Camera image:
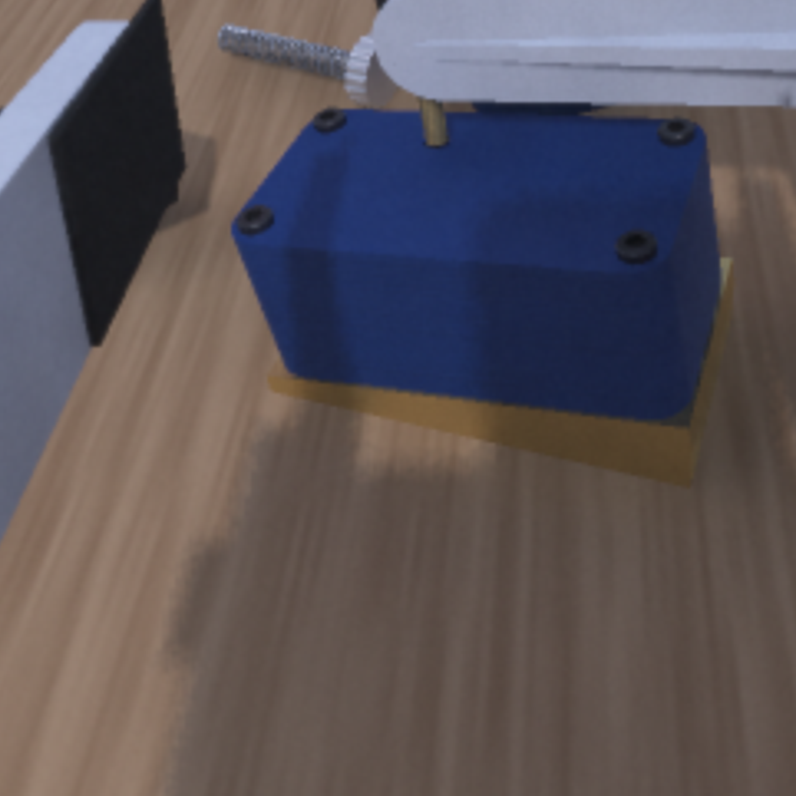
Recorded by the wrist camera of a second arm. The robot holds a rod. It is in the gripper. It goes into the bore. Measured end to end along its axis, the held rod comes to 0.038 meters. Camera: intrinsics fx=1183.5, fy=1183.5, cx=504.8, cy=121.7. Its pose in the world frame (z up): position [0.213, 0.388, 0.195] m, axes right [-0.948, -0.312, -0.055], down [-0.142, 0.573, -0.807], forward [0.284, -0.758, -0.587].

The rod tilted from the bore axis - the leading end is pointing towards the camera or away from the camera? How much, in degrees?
Hard to tell from this view: probably between 36° towards and 1° towards. A closer look or another angle would help.
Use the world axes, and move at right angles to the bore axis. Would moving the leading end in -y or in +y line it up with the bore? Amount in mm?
-y, 4.6 mm
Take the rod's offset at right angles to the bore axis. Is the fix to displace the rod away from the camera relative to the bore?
Yes
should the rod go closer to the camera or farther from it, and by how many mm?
farther from the camera, 5.3 mm
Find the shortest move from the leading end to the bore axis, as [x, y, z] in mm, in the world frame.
[2.6, -4.6, -0.4]
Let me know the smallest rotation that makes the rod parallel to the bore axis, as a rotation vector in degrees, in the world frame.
[-8, 0, 1]
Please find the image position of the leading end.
(437, 141)
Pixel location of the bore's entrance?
(437, 140)
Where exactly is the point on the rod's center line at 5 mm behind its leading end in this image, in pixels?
(433, 118)
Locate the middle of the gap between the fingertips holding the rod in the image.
(394, 25)
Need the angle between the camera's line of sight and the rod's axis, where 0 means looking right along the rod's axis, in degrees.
64°
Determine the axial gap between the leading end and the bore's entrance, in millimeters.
3.1 mm
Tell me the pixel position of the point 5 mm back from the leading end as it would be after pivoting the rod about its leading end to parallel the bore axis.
(431, 119)
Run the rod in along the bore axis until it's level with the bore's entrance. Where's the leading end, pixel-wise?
(441, 154)
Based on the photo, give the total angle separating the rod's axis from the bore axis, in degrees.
8°
